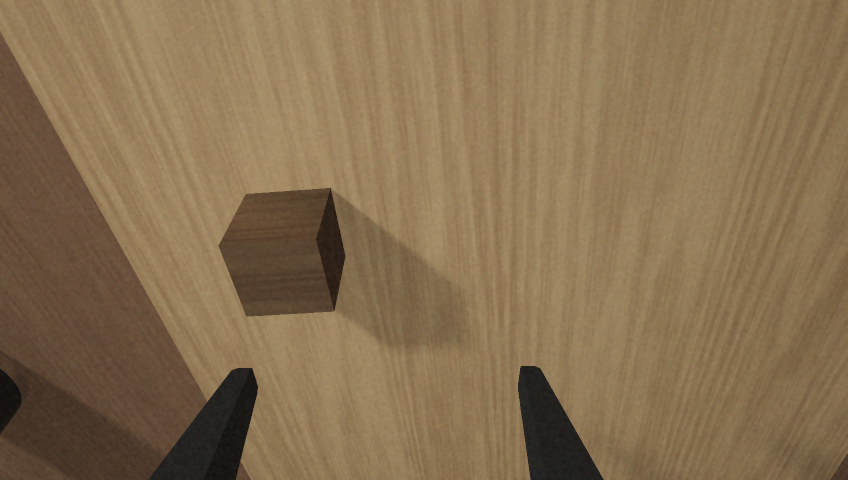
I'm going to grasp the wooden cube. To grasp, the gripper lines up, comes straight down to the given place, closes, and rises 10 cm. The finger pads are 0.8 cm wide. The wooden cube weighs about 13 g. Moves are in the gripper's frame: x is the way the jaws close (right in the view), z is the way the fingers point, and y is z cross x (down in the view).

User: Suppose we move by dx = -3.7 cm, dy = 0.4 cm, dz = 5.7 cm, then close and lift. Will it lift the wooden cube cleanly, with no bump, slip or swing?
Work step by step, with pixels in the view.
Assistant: Open fingertips: (191, 243) and (377, 242)
Their height above the table: 1.1 cm
Way in: clear.
The fingers overlap it by 1.7 cm from their tips.
Width at the pads: 2.8 cm
Once gripped, the pads press on it head-on.
Weight: about 13 g
Center of mass: (289, 251), 0.1 cm horizontally from the middle of where it's gripped
The pads can hold that.
Answer: Yes
